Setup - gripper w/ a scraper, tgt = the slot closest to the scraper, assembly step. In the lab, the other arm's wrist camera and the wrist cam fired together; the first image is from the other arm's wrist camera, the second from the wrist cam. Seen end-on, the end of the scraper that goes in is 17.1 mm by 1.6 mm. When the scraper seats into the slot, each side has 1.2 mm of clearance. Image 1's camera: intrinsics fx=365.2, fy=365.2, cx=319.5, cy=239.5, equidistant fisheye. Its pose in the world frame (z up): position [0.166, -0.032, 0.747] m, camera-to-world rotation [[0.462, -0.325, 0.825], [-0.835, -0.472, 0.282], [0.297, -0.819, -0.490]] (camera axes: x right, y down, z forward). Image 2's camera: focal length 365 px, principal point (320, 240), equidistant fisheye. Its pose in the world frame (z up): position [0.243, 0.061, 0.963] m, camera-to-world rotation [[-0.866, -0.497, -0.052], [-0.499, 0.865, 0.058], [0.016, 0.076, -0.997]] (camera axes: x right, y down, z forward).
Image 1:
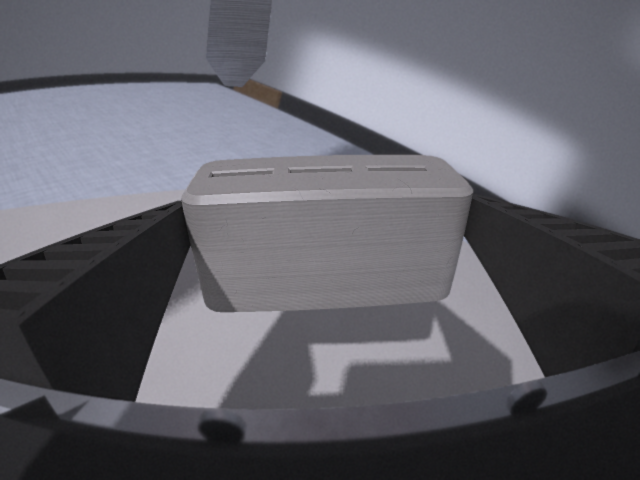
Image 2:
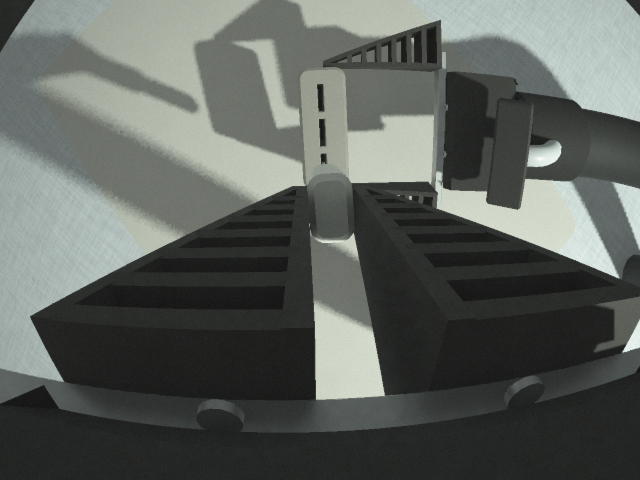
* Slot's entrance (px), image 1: (241, 172)
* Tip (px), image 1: (233, 86)
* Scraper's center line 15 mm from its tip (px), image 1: (237, 35)
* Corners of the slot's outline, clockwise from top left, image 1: (212, 172), (272, 168), (272, 173), (210, 176)
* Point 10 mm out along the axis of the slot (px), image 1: (238, 141)
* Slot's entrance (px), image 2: (323, 167)
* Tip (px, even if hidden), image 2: (324, 175)
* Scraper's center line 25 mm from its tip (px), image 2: (324, 178)
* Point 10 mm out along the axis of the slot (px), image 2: (324, 169)
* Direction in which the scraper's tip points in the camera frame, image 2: [0.00, -0.25, 0.97]
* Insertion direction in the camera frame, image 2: [-0.03, -0.37, 0.93]
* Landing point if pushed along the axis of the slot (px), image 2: (322, 167)
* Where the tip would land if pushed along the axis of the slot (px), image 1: (240, 171)

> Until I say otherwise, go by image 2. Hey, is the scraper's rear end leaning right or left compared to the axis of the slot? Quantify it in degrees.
1 deg left

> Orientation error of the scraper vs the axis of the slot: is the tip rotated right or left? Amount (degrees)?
1 deg right

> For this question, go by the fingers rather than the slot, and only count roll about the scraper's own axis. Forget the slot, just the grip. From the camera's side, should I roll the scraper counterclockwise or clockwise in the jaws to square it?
clockwise

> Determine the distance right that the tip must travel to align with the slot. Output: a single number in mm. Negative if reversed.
0.8

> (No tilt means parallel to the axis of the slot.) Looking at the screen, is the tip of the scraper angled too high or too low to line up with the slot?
Too low

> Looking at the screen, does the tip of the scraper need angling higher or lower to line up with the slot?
Higher
